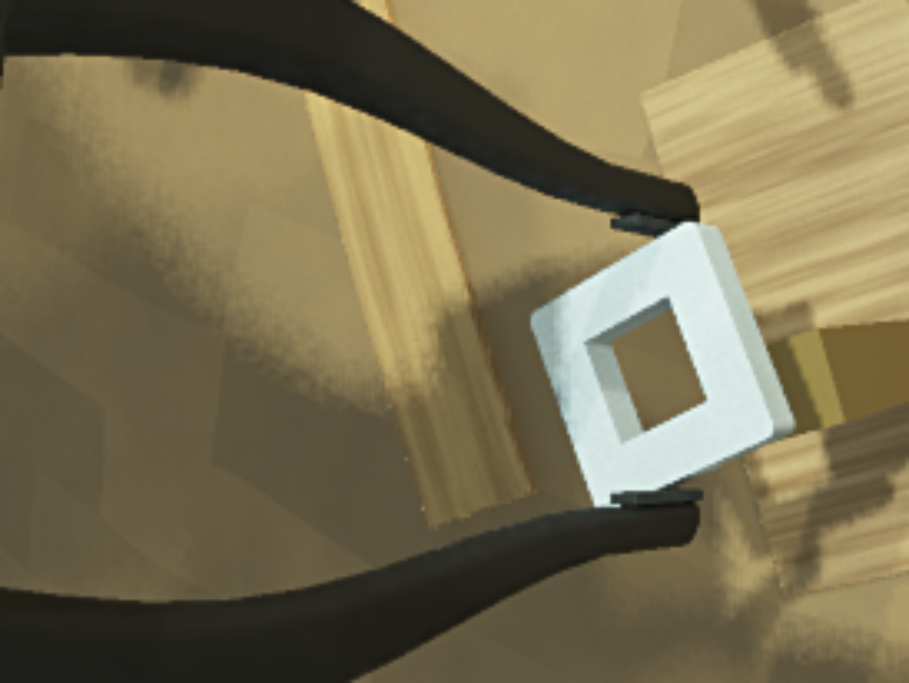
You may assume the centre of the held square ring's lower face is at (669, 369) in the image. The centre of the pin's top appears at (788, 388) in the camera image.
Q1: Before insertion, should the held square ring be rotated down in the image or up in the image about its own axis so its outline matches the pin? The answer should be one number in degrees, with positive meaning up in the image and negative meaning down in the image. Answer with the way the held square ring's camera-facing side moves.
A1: -7.7
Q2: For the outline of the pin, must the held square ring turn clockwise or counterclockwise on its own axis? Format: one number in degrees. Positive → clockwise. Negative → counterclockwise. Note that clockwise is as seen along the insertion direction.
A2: 7.7
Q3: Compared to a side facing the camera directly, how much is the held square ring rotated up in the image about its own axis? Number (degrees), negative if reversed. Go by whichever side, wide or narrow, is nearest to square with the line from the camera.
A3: 21.6
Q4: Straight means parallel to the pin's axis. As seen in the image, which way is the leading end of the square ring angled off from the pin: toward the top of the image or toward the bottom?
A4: bottom
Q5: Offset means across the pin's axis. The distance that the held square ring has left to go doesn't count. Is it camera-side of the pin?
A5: No.
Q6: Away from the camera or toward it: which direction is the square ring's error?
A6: Away from the camera.
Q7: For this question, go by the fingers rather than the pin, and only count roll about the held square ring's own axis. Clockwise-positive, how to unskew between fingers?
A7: +21.8°
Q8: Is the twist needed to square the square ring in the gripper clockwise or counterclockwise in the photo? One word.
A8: clockwise
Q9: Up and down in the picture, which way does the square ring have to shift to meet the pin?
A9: Down
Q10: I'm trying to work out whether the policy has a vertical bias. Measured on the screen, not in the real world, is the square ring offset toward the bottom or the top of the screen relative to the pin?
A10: Top
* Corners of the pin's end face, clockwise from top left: (733, 355), (817, 328), (845, 422), (760, 446)
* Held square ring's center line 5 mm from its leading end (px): (648, 370)
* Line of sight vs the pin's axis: 23.5°
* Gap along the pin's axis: 19 mm
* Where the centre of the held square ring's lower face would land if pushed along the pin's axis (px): (730, 360)
